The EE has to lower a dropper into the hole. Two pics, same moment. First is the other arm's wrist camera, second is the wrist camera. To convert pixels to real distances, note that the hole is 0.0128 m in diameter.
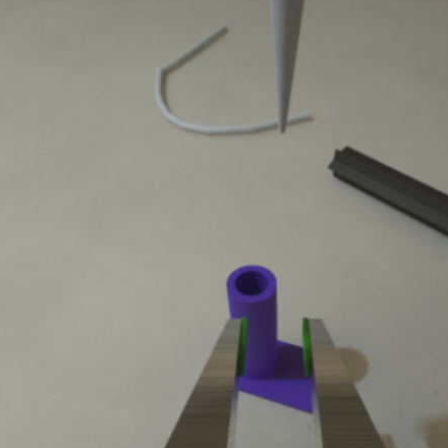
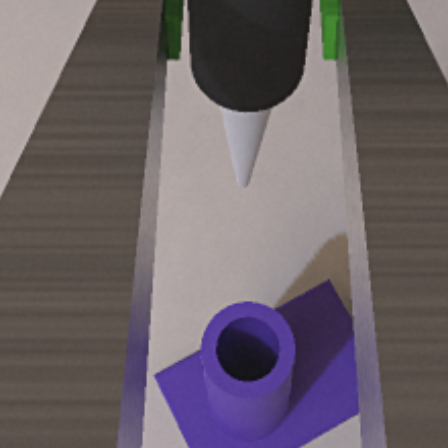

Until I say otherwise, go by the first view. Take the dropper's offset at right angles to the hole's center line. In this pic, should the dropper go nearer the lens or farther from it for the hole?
Nearer

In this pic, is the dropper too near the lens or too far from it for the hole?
Too far

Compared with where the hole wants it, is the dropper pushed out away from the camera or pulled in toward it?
Pushed out

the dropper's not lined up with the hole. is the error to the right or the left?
to the right

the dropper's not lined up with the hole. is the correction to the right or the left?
to the left

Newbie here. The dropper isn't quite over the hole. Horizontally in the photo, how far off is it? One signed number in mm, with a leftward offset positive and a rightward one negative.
-11.7 mm

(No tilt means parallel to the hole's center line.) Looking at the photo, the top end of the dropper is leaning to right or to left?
right
